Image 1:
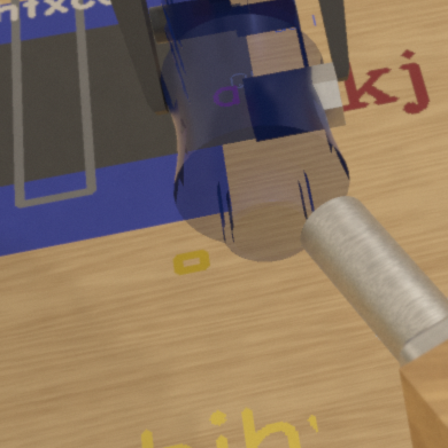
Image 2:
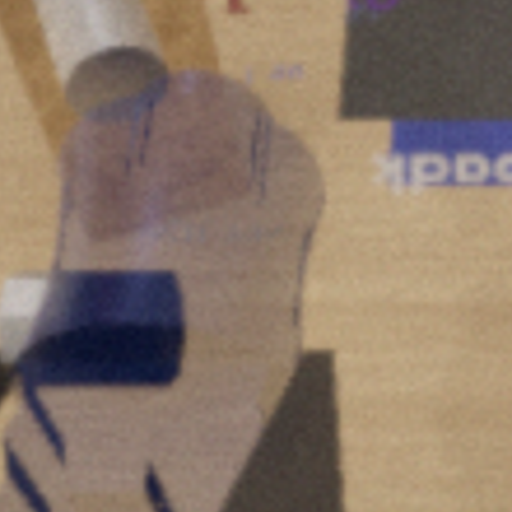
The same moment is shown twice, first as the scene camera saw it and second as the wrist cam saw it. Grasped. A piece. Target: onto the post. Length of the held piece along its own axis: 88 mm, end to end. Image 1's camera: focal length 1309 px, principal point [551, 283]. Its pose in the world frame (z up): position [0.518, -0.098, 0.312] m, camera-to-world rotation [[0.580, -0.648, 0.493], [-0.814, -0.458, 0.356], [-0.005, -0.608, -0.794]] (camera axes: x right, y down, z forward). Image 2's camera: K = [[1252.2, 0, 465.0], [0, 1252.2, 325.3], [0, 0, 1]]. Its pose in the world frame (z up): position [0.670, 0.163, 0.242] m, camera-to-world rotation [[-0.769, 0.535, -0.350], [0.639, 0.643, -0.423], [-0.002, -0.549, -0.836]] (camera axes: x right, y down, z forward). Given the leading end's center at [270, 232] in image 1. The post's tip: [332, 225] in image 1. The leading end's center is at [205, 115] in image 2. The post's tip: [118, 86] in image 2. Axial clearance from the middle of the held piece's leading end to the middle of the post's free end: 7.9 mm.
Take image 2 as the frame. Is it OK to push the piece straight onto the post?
Not yet. Swing the piece's back end 23° right, pivoting on its leading end. Shift the piece 9.8 mm left and 2.9 mm to the near side. Then push it straight on.
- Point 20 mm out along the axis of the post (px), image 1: [281, 166]
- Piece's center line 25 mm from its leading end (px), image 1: [255, 145]
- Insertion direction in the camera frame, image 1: [0.61, 0.63, -0.49]
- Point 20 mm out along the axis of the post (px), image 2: [154, 187]
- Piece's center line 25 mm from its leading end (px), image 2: [183, 259]
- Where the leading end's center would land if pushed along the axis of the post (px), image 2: [189, 78]
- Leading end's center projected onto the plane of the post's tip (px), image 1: [291, 256]
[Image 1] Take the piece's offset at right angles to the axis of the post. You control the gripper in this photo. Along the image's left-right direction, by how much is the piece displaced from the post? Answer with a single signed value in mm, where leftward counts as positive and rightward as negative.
+10.2 mm
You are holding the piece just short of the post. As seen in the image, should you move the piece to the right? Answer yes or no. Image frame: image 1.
Yes
